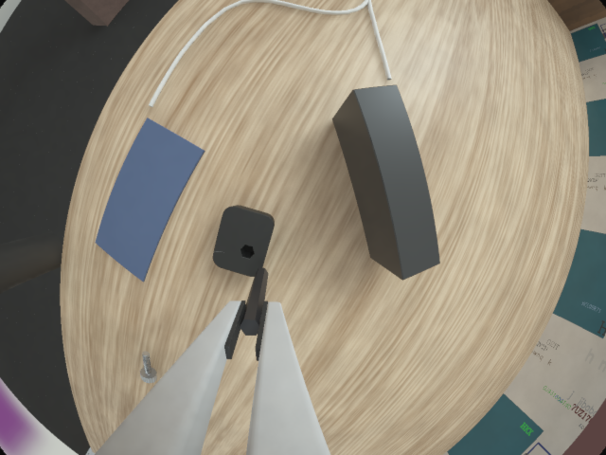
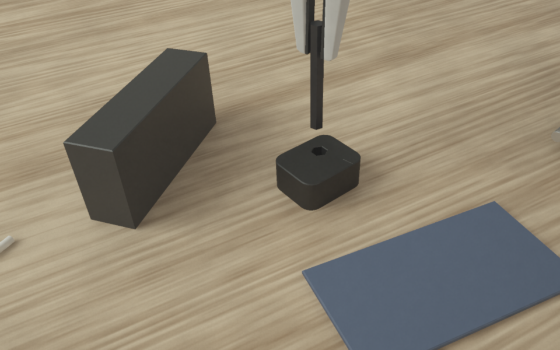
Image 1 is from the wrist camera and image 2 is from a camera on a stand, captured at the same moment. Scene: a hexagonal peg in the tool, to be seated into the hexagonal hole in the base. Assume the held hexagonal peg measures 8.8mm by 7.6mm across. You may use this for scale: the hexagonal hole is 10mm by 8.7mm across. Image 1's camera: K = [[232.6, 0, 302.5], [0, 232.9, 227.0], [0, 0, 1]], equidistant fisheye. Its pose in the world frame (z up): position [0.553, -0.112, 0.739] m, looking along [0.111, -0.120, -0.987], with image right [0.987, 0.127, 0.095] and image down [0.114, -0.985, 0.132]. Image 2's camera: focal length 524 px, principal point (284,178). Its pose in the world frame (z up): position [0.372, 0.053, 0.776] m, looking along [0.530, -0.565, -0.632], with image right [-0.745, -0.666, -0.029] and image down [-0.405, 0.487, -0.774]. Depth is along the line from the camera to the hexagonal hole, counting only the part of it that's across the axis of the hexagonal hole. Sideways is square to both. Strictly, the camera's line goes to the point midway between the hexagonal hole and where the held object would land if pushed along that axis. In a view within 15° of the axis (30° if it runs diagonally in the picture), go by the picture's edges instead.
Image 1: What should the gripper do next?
Turn the hexagonal peg 16 degrees clockwise, as seen from its rear end. Shift the hexagonal peg 14.6 mm left and 8.2 mm closer to the camera. Then guide it straight in.
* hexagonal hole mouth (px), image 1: (247,251)
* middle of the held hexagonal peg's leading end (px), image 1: (261,273)
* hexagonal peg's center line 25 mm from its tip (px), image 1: (258,287)
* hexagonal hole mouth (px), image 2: (319,150)
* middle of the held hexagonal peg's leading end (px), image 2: (316,126)
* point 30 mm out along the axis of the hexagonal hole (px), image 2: (319,109)
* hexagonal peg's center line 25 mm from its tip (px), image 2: (316,91)
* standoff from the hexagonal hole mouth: 7.1 mm
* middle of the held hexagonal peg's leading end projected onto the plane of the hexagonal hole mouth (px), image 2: (316,135)
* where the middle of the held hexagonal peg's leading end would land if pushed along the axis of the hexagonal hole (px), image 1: (262,270)
